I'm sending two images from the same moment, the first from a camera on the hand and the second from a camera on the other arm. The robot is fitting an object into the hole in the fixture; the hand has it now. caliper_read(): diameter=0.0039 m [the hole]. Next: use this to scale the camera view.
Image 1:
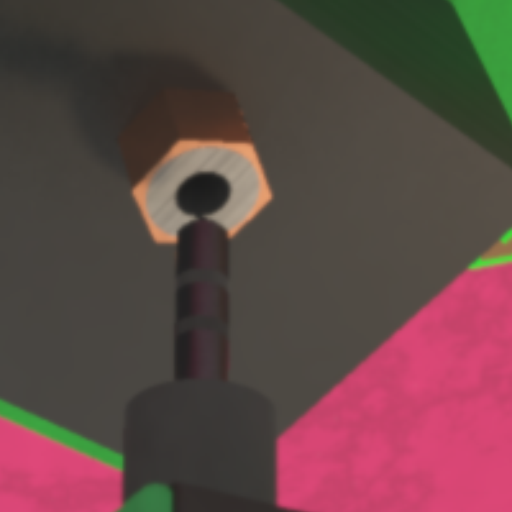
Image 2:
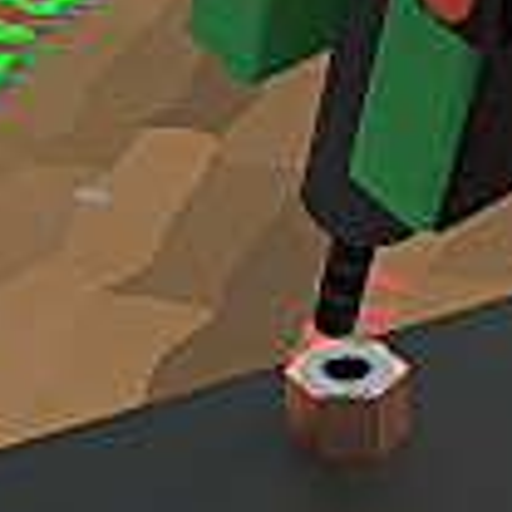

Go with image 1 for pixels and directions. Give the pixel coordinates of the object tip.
(202, 228)
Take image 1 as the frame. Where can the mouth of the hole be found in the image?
(202, 193)
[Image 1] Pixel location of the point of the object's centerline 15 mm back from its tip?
(200, 430)
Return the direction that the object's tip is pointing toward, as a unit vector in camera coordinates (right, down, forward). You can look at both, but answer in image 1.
[0.00, -0.92, 0.39]
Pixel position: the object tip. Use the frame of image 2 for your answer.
(332, 325)
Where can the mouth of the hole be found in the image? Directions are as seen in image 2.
(347, 368)
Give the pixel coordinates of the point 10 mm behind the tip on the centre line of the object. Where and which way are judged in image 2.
(354, 237)
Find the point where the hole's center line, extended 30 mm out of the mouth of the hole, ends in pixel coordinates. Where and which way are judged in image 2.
(337, 23)
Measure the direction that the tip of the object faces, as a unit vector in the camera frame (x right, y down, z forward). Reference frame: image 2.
[-0.17, 0.71, 0.68]
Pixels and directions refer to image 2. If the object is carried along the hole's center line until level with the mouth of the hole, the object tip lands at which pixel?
(334, 373)
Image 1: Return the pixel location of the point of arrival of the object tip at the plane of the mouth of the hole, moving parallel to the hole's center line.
(189, 186)
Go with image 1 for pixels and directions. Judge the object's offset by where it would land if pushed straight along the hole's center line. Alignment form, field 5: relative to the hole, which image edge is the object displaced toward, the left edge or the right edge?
Left edge
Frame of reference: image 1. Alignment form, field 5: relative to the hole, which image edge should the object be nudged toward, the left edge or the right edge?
Right edge
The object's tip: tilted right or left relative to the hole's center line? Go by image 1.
Right
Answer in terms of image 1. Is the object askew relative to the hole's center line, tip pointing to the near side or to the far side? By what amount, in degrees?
Near side, 13 degrees
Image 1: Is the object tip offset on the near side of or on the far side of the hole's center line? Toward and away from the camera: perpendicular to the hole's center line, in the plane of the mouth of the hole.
Near side
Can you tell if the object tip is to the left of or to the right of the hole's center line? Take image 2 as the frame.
Left
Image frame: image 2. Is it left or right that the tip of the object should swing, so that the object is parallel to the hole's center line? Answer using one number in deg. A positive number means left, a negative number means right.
-11
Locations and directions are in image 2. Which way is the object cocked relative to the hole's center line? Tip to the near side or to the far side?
Far side
